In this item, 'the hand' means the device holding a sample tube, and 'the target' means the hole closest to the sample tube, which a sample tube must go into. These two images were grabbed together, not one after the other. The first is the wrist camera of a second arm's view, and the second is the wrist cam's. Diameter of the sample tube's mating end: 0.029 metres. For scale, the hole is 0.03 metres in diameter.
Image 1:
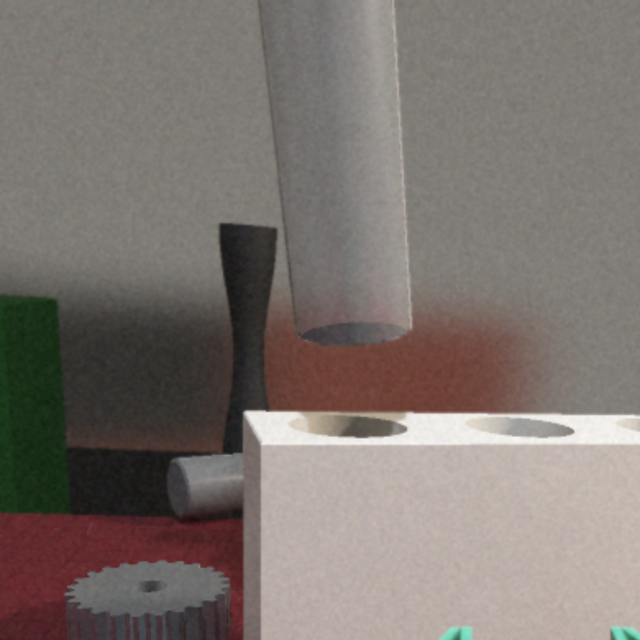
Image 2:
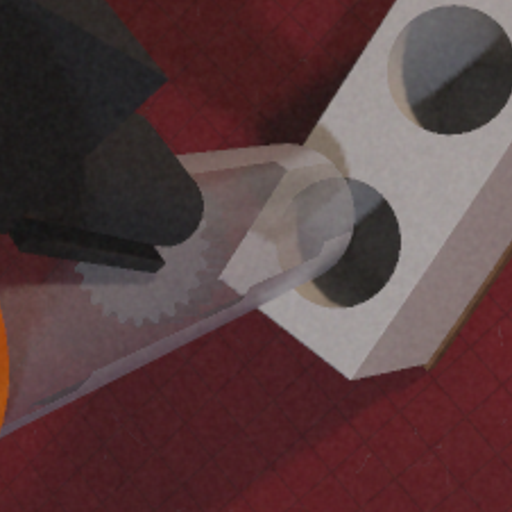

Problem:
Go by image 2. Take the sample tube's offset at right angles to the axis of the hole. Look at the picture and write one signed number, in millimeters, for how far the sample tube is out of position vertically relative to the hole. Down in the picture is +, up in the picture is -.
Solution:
-3.9 mm

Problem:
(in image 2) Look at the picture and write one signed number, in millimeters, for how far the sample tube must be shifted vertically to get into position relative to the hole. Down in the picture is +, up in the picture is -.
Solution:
+3.9 mm

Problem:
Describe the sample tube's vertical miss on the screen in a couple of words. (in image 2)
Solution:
Too far up

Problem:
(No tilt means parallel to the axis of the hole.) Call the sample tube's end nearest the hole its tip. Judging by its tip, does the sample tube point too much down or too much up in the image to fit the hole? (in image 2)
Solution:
up

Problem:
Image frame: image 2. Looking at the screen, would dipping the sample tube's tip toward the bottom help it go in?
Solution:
Yes

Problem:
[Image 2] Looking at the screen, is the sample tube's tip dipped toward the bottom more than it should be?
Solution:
No

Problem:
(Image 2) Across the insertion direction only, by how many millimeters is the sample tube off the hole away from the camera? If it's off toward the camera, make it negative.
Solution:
+4.3 mm

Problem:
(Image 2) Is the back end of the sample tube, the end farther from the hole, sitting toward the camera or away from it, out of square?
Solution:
Toward the camera

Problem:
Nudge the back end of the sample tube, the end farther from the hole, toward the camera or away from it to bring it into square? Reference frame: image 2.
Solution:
Away from it
